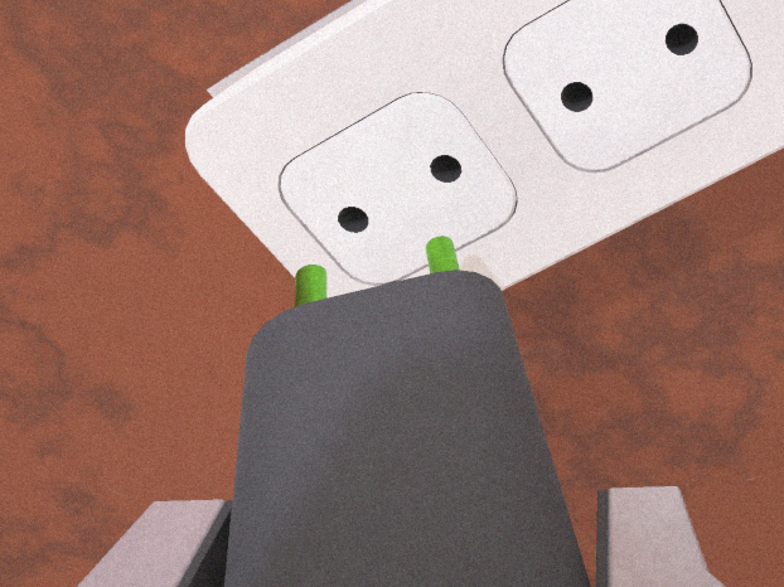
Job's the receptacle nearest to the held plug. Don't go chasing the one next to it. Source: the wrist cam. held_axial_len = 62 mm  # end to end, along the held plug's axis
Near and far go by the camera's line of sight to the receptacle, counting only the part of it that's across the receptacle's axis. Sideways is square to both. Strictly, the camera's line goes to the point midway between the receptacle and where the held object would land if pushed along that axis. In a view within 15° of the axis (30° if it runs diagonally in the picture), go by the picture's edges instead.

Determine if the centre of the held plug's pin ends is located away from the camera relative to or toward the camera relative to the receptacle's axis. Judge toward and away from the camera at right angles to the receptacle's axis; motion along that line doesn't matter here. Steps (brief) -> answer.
Tip at (376,258), receptacle at (399,194)
Gap along the axis ≈ 10.5 mm
Pushed straight in, it lands at (396,222)
Its miss has a component of 26.5 px away from the camera
Scale that way ≈ 5.09 px/mm
Offset = 26.5 / 5.09 = 5.2 mm
=> away
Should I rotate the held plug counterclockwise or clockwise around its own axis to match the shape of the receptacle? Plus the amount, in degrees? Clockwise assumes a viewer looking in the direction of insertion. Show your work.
Across its tip, its midline runs from (296,276) to (452,241)
Matched to the receptacle, that would run from (314,300) to (438,216)
So it's rolled about 30° clockwise
=> counterclockwise, 30 deg
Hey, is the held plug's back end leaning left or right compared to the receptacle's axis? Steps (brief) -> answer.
Tip at (376,258)
30 mm back along its center line: (394,422)
If it were straight, that would be at (297,407)
The difference has a component of 94.7 px right
At about 8.49 px/mm, that's 94.7 / 8.49 = 11.2 mm
Its back end leans asin(11.2 / 30) = 22° that way, so its tip points left
=> right
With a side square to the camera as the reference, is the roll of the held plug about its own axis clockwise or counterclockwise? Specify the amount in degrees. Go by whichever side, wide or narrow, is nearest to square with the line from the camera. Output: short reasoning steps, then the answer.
Across its tip, its midline runs from (296,276) to (452,241)
Square to the camera, that would run from (295,272) to (452,245)
So it's rolled about 4° counterclockwise
=> counterclockwise, 4 deg
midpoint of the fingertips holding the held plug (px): (424,532)
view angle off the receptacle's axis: 33 deg
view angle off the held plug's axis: 42 deg
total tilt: 22 deg
